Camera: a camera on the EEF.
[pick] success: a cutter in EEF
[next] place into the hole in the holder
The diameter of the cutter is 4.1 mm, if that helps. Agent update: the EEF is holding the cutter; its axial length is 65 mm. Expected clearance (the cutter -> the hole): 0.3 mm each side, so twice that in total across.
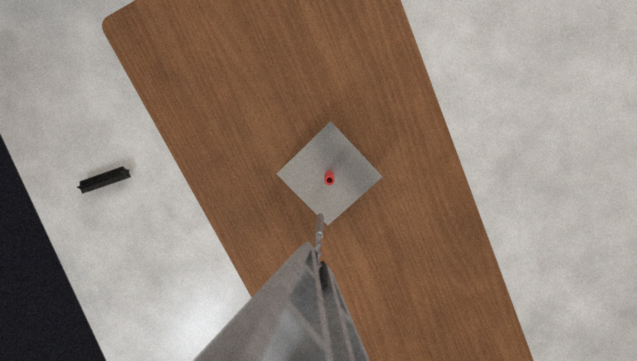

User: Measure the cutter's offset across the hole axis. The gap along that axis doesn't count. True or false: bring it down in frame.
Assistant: False
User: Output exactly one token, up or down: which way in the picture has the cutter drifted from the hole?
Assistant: down
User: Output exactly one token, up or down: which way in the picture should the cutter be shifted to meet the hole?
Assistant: up
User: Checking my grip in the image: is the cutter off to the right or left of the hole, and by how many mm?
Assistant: Left, 5.9 mm
